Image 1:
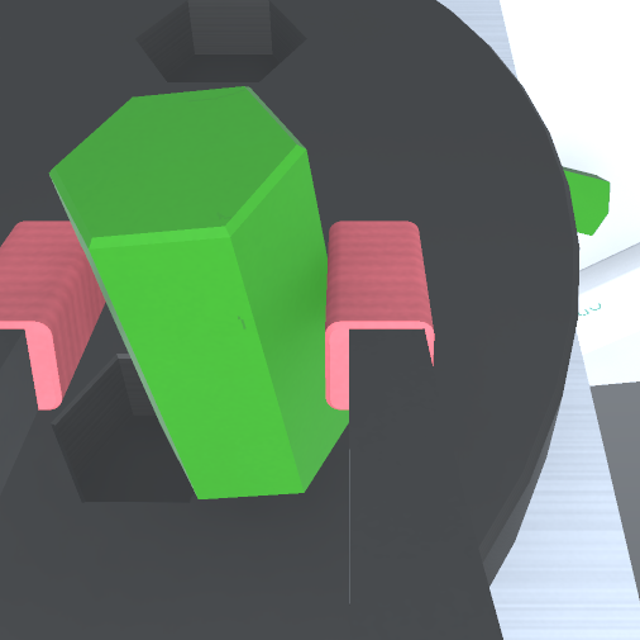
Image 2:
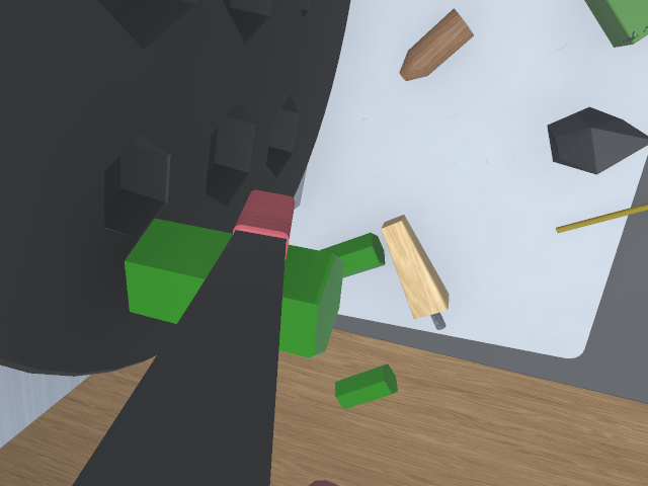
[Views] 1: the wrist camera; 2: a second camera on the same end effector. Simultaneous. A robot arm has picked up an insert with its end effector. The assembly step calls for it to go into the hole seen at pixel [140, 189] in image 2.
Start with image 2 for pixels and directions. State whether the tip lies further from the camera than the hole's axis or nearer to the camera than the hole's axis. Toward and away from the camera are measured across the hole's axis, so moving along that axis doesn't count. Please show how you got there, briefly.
Image 2: tip at x=155, y=266, hole at x=140, y=189
Image 1: tip at x=258, y=419, hole at x=150, y=423
Let g be the gap along the axis, d the offset away from image 2's camera, and s the offset downward in image 2
s ≈ 18.4 mm
In image 2 it looks 9.3 mm out along the axis: 0.83 g + 0.56 d - 0.05 s = 9.3
In image 1 it looks 14.4 mm across the axis (right is positive): 0.77 d + 0.64 s = 14.4
Solving: g = 10.0 mm, d = 3.4 mm
So: Further
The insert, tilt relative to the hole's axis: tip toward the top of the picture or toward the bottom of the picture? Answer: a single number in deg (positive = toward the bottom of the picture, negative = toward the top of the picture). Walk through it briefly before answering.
Tip at x=155, y=266
30 mm back along its center line: x=258, y=290
If it were straight, that would be at x=257, y=302
The difference has a component of 12.1 px toward the top of the picture
At about 3.98 px/mm, that's 12.1 / 3.98 = 3.0 mm
Its tail end leans asin(3.0 / 30) = 6° that way, so its tip points toward the bottom of the picture
So: 6
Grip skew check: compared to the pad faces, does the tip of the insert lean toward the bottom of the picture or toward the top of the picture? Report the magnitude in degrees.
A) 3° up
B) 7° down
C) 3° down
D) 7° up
B
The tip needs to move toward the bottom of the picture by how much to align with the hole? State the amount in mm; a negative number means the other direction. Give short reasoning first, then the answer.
Tip at x=155, y=266, hole at x=140, y=189
Gap along the axis ≈ 10.0 mm
Pushed straight in, it lands at x=123, y=255
Its miss has a component of 68.1 px toward the bottom of the picture
Scale that way ≈ 3.71 px/mm
Offset = 68.1 / 3.71 = 18.4 mm
So: -18.4
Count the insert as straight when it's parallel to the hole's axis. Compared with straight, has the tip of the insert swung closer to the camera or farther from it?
farther
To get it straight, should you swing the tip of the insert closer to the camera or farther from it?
closer
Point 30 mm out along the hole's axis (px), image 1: x=118, y=291
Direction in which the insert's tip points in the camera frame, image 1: [0.12, 0.74, 0.66]
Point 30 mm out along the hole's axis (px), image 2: x=241, y=220
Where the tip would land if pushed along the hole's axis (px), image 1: x=263, y=459
